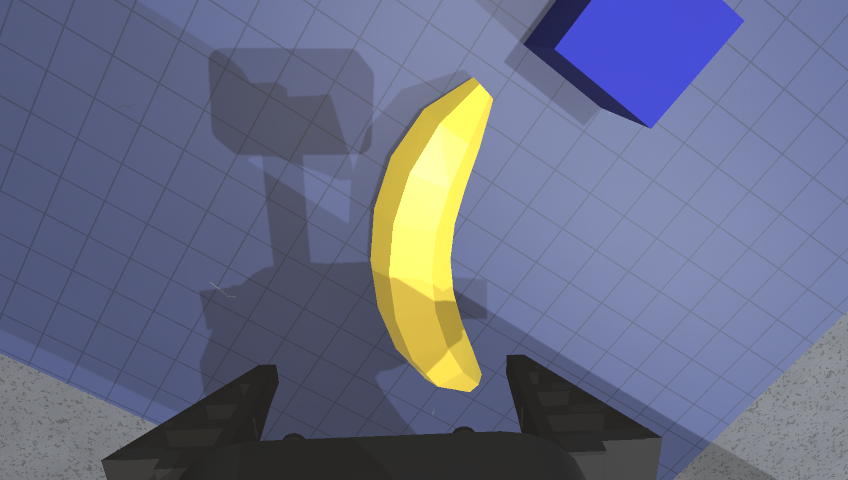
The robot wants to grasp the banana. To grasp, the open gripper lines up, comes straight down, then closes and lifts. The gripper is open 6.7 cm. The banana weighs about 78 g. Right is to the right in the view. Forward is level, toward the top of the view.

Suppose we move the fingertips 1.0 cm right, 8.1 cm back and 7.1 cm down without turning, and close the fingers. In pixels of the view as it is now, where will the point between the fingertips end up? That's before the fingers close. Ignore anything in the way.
(421, 427)

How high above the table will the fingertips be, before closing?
1.9 cm

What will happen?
The fingers miss it, and close on air.
